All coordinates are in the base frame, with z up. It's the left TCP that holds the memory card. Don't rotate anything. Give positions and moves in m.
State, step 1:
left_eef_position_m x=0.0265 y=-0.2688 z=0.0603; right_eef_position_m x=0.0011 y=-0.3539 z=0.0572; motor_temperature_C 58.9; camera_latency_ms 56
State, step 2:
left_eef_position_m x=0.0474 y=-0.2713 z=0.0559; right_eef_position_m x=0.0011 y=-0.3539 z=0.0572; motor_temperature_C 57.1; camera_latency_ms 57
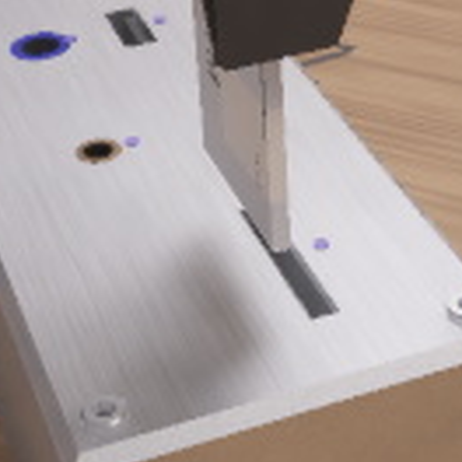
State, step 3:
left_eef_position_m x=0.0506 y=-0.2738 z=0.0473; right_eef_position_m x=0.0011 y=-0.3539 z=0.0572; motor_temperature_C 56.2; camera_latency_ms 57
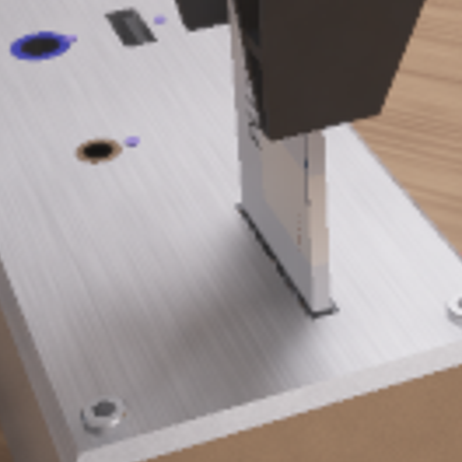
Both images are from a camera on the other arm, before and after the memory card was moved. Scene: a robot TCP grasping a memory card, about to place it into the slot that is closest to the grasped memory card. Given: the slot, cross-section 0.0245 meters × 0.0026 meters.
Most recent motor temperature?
56.2 C
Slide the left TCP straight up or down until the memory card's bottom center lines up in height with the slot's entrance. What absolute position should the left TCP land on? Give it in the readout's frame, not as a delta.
x=0.0506 y=-0.2738 z=0.0471
